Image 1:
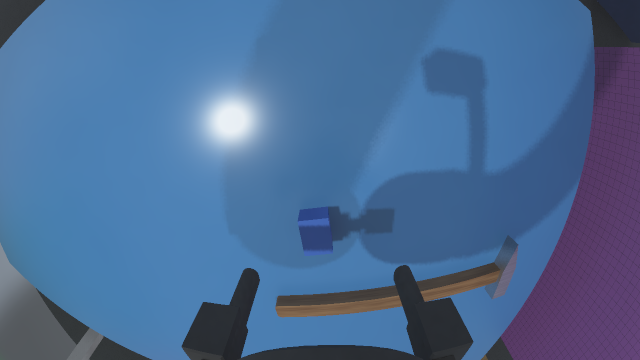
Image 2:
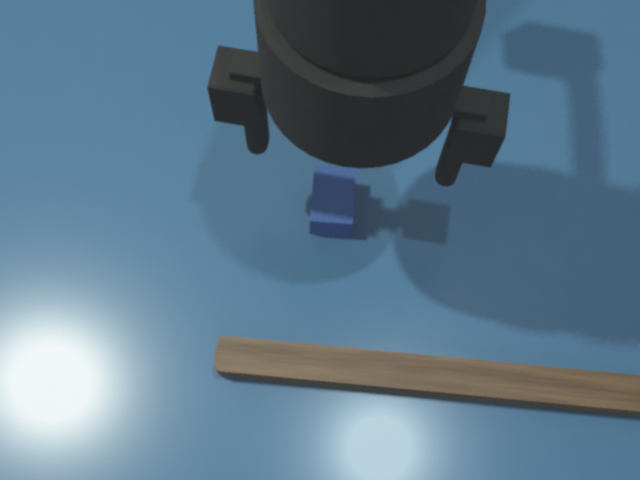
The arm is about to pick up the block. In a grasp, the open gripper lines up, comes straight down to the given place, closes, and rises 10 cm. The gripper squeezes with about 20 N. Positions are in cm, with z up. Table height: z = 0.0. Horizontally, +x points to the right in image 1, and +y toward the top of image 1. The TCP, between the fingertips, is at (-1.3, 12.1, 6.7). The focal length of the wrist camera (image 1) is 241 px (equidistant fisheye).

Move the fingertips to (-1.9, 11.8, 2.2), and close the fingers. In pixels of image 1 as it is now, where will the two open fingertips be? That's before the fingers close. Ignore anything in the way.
(265, 242) and (372, 240)

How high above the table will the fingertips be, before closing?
2.2 cm

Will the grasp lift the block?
No

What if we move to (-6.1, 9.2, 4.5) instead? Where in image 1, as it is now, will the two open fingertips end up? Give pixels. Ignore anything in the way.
(214, 279) and (318, 285)

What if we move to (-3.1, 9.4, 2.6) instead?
(253, 266) and (354, 267)

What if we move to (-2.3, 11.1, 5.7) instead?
(251, 277) and (374, 277)

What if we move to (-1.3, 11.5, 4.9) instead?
(267, 266) and (387, 263)

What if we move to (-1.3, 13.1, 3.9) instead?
(266, 240) and (385, 237)

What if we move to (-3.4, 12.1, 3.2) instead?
(243, 244) and (355, 244)

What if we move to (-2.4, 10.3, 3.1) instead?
(259, 262) and (365, 261)

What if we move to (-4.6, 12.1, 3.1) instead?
(230, 242) and (338, 243)
